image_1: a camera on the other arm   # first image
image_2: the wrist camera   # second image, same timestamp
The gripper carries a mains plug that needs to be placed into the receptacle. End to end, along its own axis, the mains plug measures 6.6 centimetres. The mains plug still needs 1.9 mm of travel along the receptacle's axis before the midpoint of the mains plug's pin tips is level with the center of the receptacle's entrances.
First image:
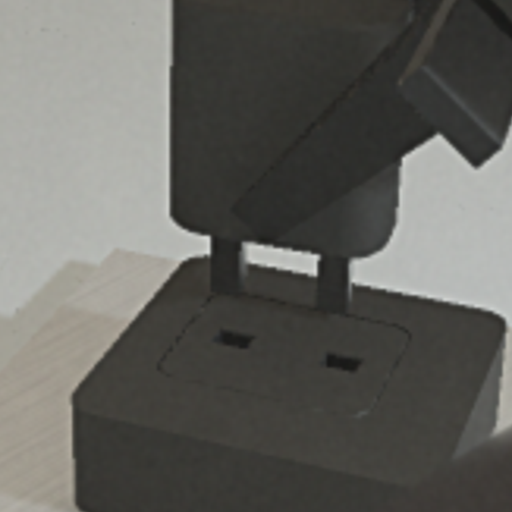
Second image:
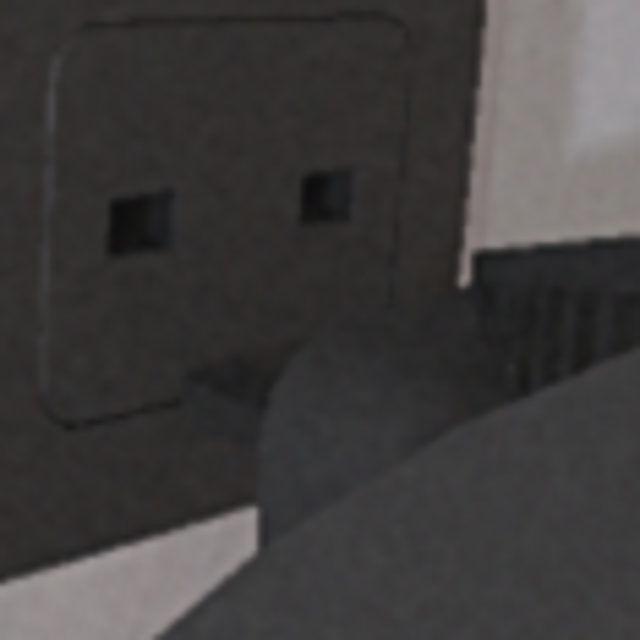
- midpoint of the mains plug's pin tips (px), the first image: (279, 300)
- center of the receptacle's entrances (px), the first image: (286, 350)
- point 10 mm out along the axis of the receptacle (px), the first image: (288, 305)
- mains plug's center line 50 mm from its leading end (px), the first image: (289, 71)
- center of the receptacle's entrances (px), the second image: (242, 210)
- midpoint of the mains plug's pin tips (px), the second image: (296, 358)
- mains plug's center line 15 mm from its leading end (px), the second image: (414, 406)
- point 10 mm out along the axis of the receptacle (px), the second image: (321, 236)
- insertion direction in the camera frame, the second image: [-0.65, -0.22, 0.73]
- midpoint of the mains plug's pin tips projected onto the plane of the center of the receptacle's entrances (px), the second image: (282, 352)
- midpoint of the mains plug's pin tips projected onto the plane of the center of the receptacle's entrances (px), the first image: (279, 308)
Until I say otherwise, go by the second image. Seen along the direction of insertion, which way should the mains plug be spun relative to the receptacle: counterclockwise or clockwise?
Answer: It should be spun clockwise.
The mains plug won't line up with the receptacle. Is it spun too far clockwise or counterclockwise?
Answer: It's spun 3.5° too far counterclockwise.
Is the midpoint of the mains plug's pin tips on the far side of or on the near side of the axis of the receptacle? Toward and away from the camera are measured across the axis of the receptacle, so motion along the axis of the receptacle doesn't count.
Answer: far side
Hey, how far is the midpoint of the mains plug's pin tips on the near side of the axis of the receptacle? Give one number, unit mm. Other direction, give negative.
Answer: -12
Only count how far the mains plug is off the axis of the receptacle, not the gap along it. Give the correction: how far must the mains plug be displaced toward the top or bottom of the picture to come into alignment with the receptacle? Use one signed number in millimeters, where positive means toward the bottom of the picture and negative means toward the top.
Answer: -11 mm
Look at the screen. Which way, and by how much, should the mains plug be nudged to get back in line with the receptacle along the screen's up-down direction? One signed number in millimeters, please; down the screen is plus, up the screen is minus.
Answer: -11 mm
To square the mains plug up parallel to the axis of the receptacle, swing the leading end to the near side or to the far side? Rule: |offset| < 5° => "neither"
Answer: neither
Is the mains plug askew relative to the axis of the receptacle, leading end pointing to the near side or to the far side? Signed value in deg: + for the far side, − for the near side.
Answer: 0.8
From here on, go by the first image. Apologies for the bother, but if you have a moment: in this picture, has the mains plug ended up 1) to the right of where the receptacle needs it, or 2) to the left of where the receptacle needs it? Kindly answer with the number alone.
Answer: 2
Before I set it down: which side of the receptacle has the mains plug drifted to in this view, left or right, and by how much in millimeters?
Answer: Left, 2 millimeters
